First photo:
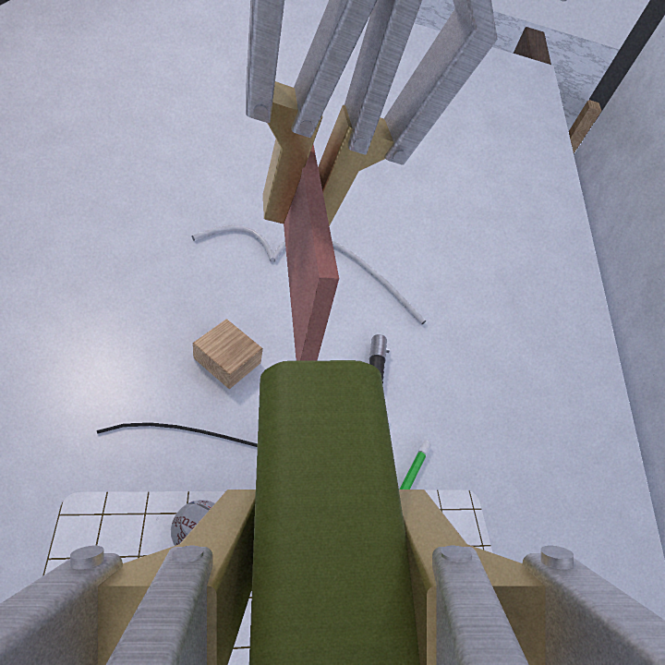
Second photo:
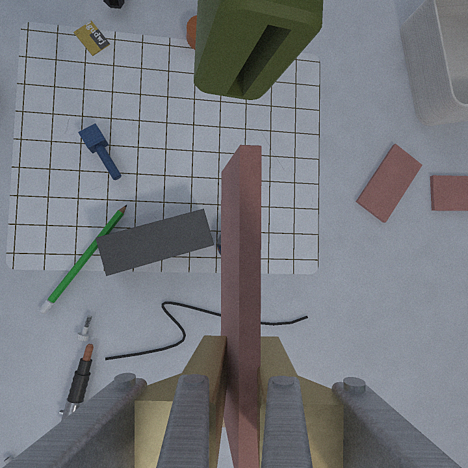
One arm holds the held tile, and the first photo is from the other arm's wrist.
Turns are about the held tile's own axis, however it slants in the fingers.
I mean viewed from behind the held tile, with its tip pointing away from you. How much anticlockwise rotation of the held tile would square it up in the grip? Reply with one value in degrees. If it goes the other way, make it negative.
10
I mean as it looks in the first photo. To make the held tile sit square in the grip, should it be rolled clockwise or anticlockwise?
clockwise
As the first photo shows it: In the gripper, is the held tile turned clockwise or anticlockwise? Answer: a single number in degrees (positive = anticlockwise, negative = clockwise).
10
